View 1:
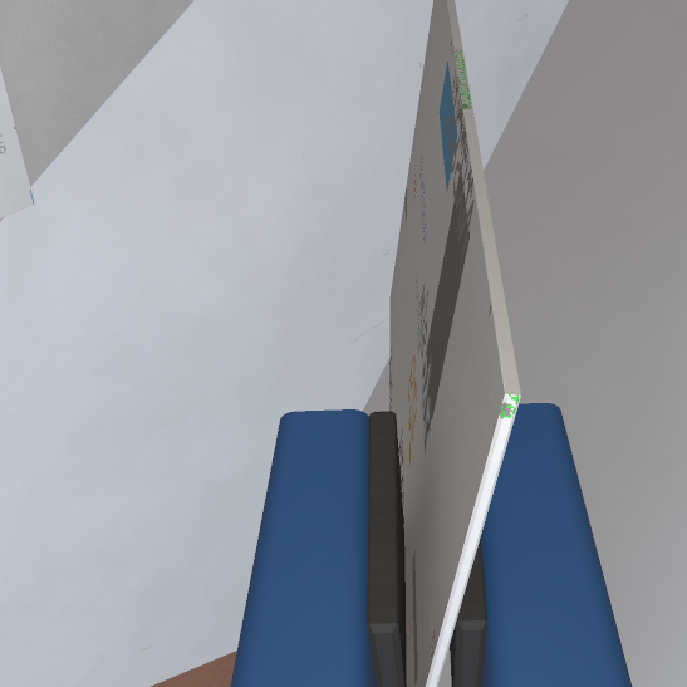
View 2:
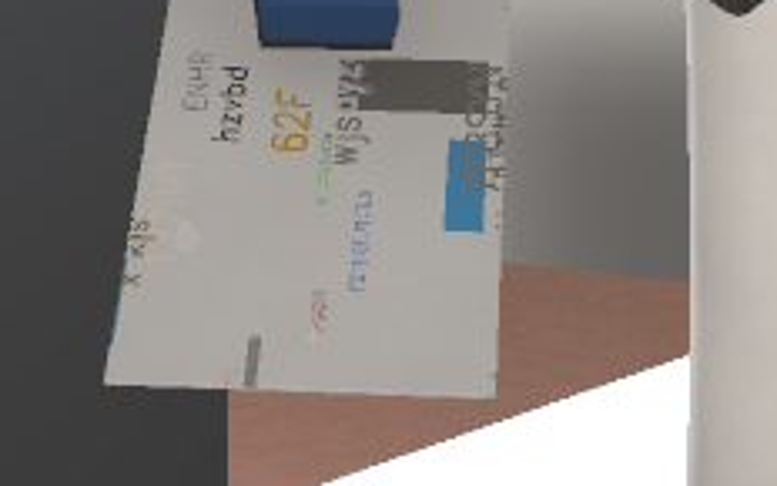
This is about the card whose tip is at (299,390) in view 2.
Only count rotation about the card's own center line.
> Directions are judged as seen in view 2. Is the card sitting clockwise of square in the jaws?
No
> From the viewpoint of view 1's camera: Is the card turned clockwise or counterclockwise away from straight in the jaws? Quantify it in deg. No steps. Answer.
Clockwise, 9.5°
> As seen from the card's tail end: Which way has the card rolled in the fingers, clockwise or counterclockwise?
Clockwise
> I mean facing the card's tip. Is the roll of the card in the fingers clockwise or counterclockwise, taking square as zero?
Counterclockwise
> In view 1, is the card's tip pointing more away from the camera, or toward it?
Away
